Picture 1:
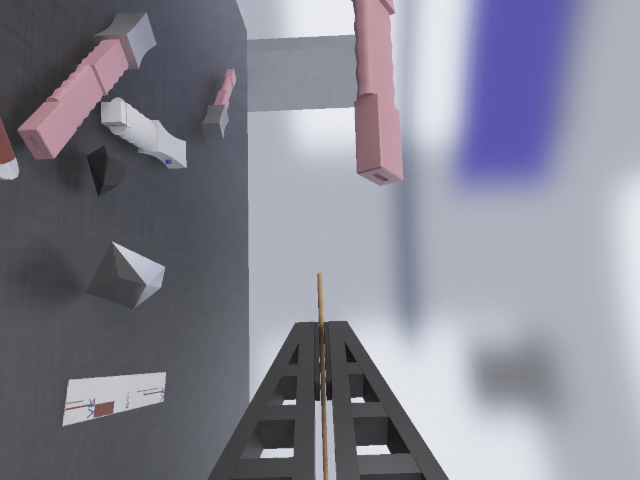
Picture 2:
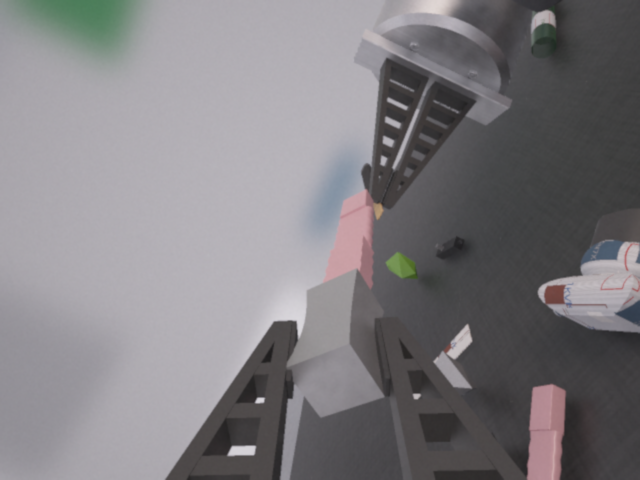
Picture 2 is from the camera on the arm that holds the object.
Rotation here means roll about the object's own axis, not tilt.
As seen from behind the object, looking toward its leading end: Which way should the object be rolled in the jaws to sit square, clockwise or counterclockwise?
clockwise
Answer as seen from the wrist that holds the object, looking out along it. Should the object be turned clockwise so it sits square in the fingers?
yes
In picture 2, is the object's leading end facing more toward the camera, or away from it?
away
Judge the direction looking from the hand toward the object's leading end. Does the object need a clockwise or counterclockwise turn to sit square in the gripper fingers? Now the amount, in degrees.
28 degrees clockwise
